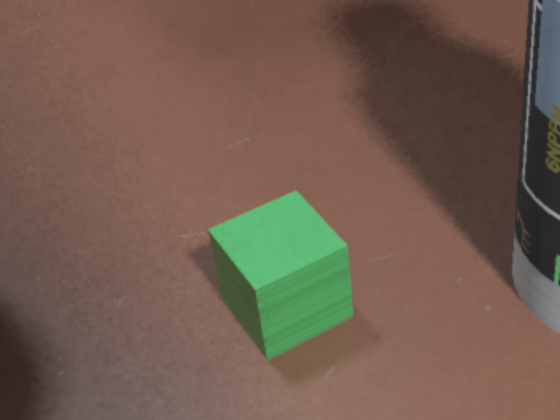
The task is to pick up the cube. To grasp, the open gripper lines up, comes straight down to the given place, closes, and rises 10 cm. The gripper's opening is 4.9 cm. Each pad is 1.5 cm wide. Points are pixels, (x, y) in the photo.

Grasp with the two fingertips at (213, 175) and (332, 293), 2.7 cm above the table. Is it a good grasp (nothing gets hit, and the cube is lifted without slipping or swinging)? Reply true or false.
false
